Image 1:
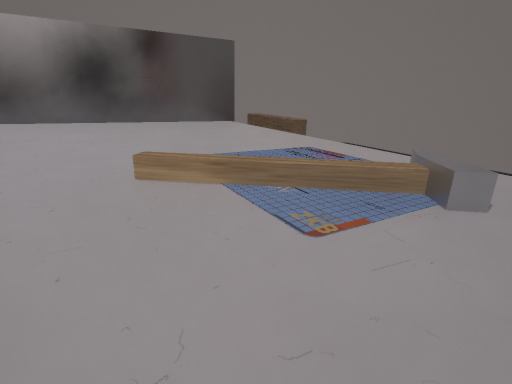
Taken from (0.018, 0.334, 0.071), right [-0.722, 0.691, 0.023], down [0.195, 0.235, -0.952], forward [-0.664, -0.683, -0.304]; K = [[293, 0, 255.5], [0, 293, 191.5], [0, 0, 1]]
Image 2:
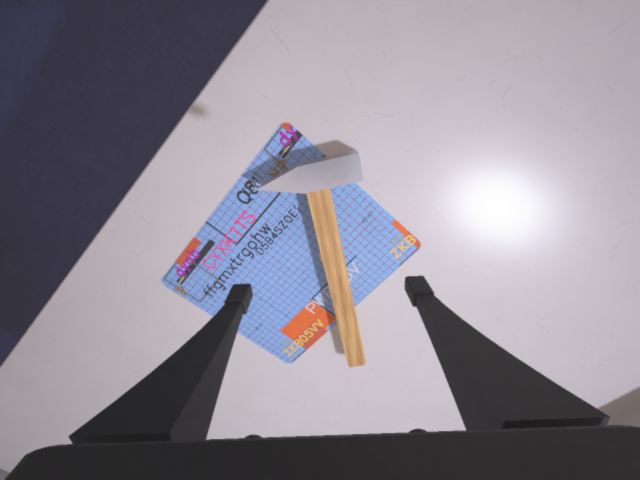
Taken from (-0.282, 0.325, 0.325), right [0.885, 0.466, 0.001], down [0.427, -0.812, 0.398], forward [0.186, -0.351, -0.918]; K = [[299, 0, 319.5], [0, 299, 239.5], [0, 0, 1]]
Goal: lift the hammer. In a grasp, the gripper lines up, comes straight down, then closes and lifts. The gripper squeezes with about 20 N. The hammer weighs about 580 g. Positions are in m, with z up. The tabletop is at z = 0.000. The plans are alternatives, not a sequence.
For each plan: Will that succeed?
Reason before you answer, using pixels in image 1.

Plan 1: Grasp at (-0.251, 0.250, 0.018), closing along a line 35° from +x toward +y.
Open fingertips: (429, 178) and (401, 159)
Their height above the table: 0.018 m
Way in: clear.
The fingers overlap it by 0.003 m from their tips.
Width at the pads: 0.024 m
Once gripped, the pads press on it head-on.
Weight: about 580 g
Center of mass: (417, 175), 0.003 m horizontally from the middle of where it's gripped
The pads can hold that.
Answer: Yes

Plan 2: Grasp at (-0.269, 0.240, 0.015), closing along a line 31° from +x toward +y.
Open fingertips: (418, 175) and (401, 159)
Their height above the table: 0.015 m
Way in: a finger hits the hammer at (423, 168).
Answer: No

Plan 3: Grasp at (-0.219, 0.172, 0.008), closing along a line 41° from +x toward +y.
Open fingertips: (319, 177) and (311, 160)
Their height above the table: 0.008 m
Way in: a finger hits the hammer at (317, 163).
Answer: No
